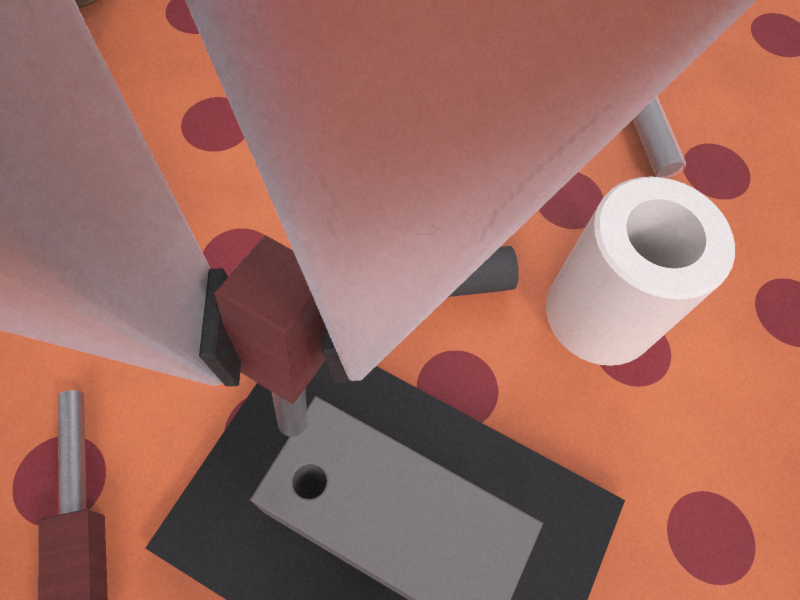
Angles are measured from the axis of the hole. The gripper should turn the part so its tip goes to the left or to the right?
So the tip goes to the right.

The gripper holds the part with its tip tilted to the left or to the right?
The tip is tilted to the left.

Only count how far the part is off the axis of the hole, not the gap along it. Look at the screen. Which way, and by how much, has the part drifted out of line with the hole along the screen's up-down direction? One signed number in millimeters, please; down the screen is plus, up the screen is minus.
-11.2 mm

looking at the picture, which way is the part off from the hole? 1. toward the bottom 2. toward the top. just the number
2

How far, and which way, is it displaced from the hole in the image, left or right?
3.6 mm left

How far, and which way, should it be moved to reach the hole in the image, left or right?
3.6 mm right

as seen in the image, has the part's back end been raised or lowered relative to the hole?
it's been raised.

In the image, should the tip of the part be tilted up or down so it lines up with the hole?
up

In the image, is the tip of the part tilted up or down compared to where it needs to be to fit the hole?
down
